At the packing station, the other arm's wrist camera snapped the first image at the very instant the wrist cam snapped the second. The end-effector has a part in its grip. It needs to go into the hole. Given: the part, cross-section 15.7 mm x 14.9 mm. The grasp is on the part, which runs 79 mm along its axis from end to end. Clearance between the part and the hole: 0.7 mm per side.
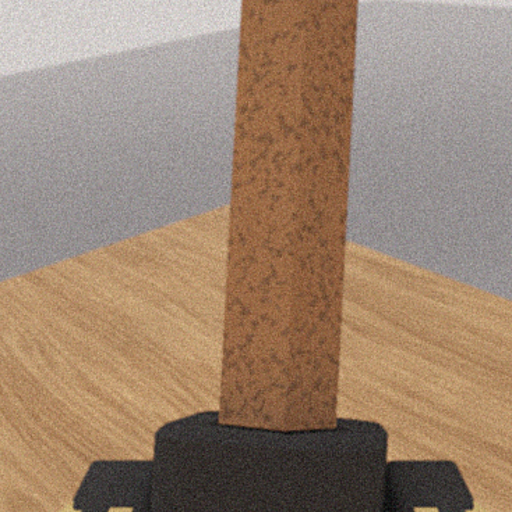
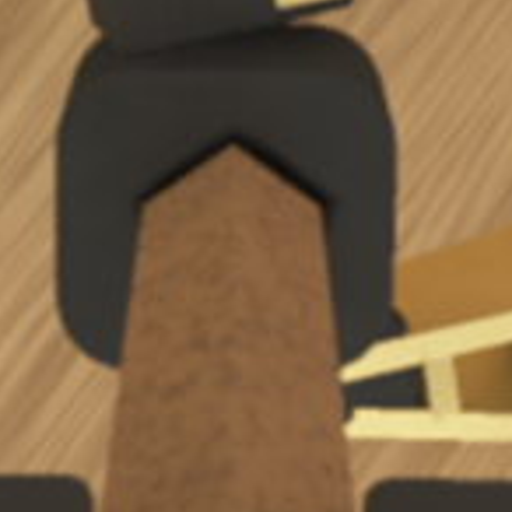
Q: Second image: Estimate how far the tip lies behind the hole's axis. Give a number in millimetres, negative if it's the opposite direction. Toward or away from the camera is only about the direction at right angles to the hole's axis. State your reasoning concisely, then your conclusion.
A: The second image: tip at (231, 233), hole at (234, 229)
The first image: tip at (275, 423), hole at (277, 424)
Let g be the gap along the axis, d the offset away from the second image's camera, and s the offset to the right in the second image
s ≈ -0.3 mm
In the second image it looks 0.3 mm out along the axis: 0.31 g + 0.95 d = 0.3
In the first image it looks 0.2 mm out along the axis: 0.99 g + 0.02 d - 0.11 s = 0.2
Solving: g = 0.2 mm, d = 0.3 mm
=> 0.3
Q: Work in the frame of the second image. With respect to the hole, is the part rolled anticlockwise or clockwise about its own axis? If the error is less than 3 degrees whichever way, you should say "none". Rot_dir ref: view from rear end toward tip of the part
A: none
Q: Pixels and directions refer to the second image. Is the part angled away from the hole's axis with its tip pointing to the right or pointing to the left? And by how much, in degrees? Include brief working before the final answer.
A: Tip at (231, 233)
50 mm back along its center line: (228, 468)
If it were straight, that would be at (228, 468)
The difference has a component of 0.0 px to the left
At about 14.9 px/mm, that's 0.0 / 14.9 = 0.0 mm
Its rear end leans asin(0.0 / 50) = 0° that way
=> 0 degrees
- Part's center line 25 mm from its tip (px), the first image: (285, 239)
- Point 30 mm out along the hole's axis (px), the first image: (288, 204)
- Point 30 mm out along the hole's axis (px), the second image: (234, 352)
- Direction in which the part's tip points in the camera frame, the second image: [0.00, -0.24, 0.97]
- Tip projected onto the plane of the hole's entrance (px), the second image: (231, 233)
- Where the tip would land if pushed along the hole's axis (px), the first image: (275, 424)
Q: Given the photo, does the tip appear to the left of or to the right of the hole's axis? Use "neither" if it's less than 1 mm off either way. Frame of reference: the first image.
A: neither
